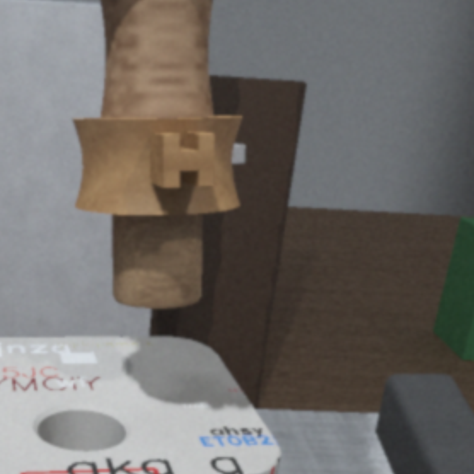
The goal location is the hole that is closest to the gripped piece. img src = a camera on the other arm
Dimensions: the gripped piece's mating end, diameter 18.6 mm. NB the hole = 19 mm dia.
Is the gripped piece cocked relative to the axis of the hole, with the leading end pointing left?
no
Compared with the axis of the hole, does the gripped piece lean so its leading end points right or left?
right
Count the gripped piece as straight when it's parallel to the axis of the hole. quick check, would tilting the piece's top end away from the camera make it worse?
yes
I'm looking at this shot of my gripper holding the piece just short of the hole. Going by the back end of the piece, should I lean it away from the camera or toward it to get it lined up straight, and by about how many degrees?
Toward the camera, 7°
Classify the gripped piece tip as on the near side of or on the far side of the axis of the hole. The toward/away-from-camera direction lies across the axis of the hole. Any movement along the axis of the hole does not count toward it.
far side
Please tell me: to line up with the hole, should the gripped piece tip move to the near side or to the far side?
near side
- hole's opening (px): [82, 426]
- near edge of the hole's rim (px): [78, 448]
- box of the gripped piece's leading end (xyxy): [115, 289, 198, 308]
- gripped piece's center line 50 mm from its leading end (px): [156, 43]
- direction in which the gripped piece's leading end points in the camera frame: [0.01, 0.95, 0.31]
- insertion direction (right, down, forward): [-0.07, 0.91, 0.42]
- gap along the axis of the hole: 26.3 mm
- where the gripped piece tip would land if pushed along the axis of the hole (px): [147, 409]
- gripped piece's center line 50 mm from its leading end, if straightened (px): [179, 44]
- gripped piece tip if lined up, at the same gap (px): [88, 310]
